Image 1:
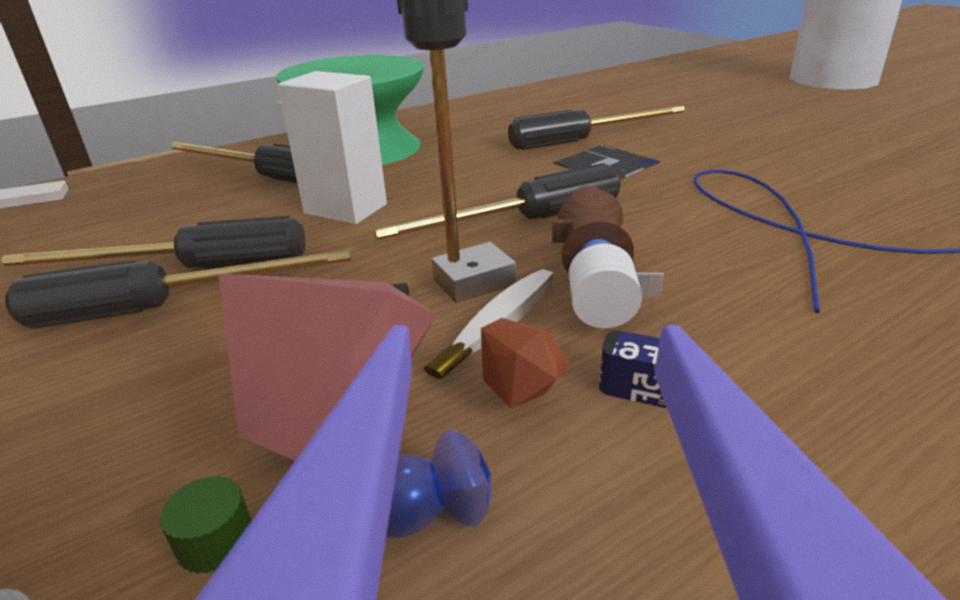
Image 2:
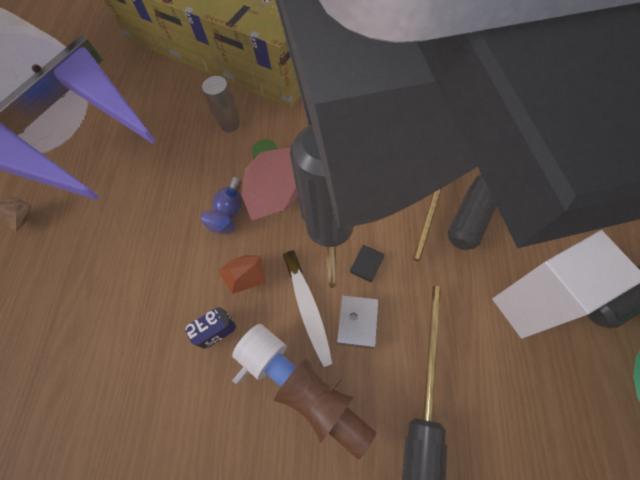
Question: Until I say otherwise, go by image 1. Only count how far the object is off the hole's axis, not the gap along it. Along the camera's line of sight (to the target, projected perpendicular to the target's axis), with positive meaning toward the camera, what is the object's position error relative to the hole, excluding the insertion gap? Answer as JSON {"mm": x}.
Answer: {"mm": 19.6}

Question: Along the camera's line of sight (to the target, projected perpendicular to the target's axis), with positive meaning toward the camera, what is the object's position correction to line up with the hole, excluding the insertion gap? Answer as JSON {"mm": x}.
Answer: {"mm": -19.6}

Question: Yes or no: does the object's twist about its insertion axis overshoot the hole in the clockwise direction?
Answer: No

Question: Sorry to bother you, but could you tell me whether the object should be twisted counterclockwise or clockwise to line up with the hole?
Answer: Clockwise

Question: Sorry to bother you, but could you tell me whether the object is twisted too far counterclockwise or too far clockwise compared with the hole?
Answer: Counterclockwise

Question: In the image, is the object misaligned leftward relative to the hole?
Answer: Yes

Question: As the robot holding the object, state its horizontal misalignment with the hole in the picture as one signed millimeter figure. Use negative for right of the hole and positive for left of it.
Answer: +7.3 mm

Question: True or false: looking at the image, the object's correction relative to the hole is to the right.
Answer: True
